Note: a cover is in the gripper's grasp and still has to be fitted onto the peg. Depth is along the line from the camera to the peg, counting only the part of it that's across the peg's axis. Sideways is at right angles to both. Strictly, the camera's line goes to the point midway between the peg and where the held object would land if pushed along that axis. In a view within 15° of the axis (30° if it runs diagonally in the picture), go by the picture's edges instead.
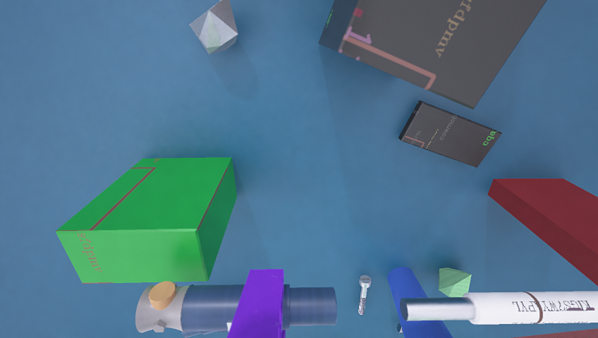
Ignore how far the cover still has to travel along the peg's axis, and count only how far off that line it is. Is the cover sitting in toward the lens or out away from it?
out
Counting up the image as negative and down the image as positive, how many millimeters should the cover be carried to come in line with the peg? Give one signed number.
+1.3 mm
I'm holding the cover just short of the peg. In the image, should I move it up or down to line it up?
down
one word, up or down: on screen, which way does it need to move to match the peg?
down
